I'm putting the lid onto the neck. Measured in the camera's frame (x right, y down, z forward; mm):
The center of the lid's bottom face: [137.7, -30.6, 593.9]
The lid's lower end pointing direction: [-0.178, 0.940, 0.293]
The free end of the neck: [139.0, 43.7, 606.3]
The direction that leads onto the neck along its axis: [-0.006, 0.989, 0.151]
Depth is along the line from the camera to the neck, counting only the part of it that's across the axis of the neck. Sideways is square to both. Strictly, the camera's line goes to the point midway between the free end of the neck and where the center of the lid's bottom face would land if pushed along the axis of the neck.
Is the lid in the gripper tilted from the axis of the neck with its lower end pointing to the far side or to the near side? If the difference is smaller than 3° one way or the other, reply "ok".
far side
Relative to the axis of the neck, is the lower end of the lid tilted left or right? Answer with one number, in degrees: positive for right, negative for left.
-12
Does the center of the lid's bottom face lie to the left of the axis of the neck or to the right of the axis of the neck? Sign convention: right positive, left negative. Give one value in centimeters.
-0.1
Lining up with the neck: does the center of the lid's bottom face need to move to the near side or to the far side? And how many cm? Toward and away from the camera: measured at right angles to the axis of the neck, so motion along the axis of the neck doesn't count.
far side, 0.1 cm
